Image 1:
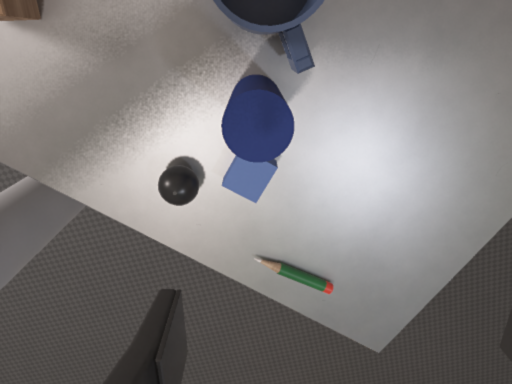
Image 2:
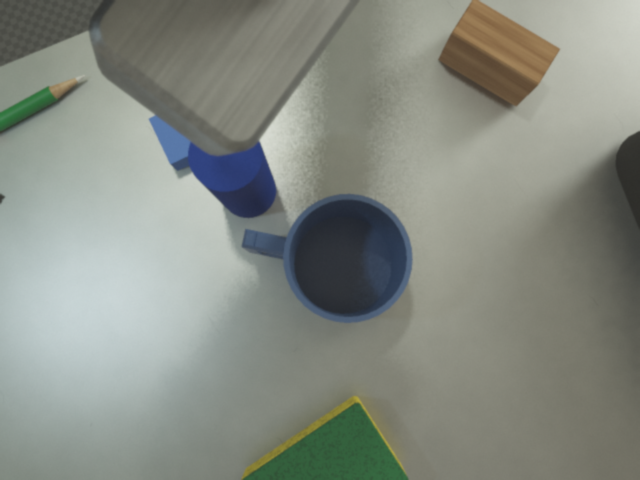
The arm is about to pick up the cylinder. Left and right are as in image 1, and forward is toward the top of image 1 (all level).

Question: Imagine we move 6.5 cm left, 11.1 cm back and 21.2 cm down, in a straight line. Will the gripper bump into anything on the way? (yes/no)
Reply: no

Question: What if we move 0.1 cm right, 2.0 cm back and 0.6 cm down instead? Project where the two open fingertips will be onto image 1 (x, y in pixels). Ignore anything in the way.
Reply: (194, 359) and (481, 354)

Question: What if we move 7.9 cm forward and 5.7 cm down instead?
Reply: (196, 20) and (459, 17)

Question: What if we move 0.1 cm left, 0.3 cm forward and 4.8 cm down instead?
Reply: (202, 229) and (428, 226)
